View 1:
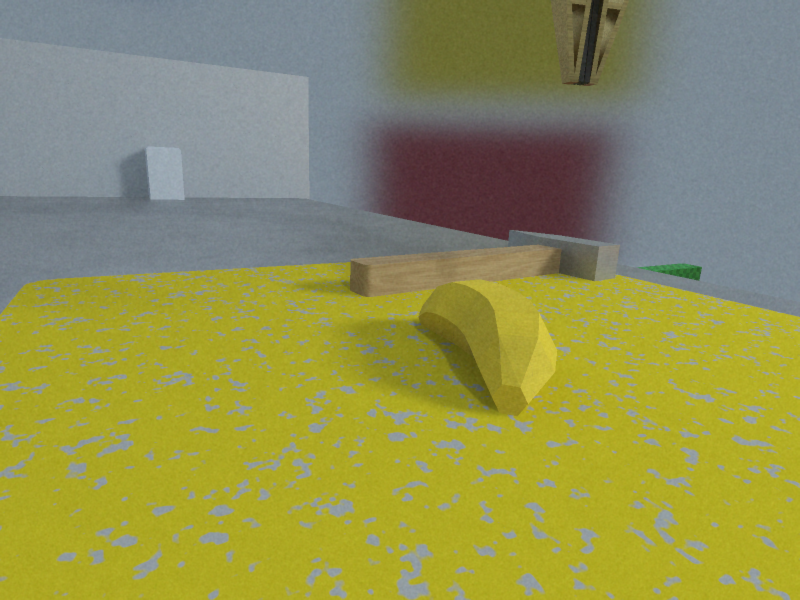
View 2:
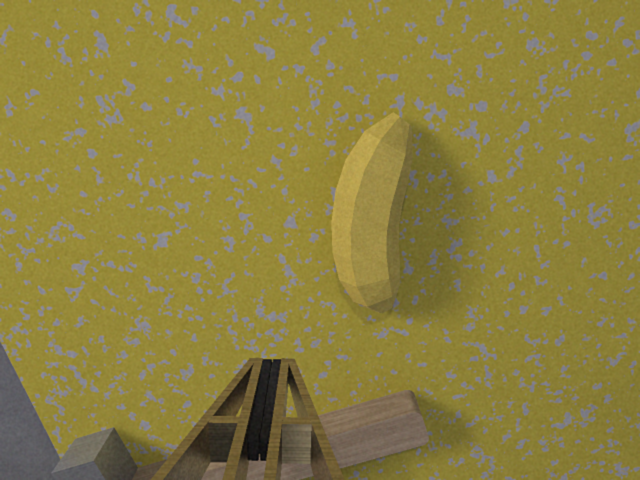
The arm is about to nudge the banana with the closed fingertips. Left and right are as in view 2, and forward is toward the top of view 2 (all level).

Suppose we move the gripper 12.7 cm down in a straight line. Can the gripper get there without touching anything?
No
